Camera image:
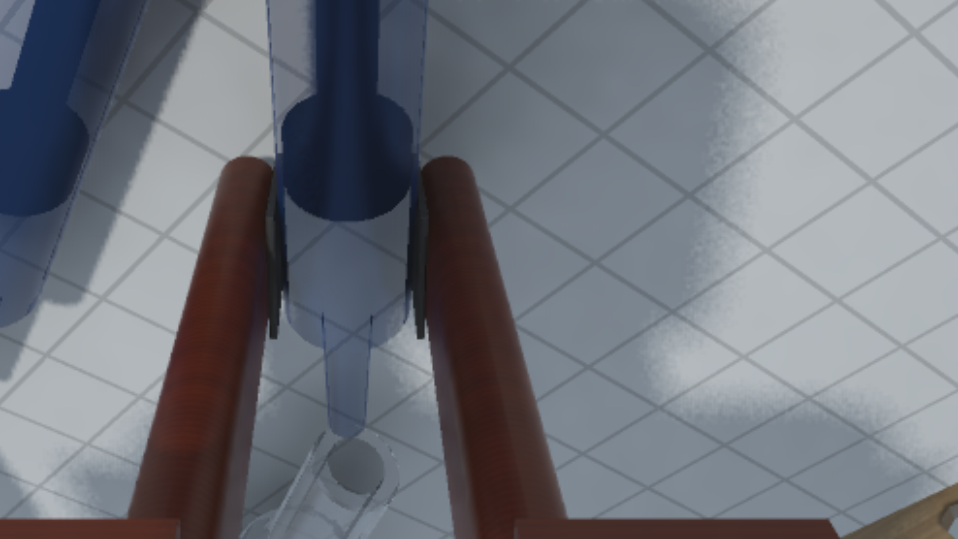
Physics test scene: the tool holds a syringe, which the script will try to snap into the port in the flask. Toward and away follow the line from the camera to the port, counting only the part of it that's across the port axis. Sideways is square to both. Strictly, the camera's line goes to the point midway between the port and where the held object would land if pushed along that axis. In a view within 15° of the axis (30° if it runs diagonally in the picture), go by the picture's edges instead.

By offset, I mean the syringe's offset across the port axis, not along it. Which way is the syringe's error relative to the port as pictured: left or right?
Left
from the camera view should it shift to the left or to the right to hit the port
to the right
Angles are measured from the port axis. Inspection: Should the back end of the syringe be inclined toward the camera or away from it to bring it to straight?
The back end should be inclined 9° away from the camera.
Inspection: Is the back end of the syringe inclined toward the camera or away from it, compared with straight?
The back end is inclined 9° toward the camera.
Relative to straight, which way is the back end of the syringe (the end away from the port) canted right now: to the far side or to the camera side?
Camera side
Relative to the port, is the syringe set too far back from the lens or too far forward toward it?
Too far forward toward the lens, 3.1 mm.
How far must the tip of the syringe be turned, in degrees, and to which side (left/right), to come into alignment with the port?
16 degrees, left
